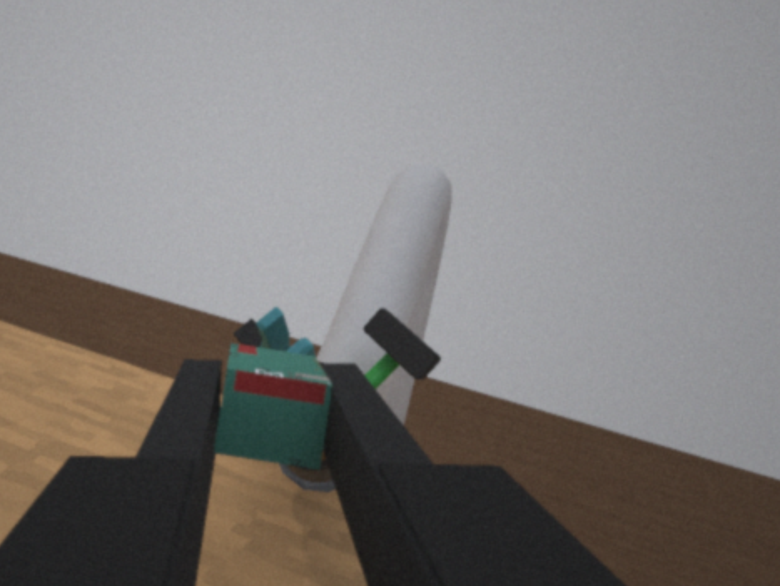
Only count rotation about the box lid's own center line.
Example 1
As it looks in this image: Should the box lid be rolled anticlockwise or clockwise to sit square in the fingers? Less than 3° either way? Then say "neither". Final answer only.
anticlockwise
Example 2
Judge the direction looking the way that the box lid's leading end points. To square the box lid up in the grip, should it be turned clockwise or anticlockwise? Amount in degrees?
7° anticlockwise
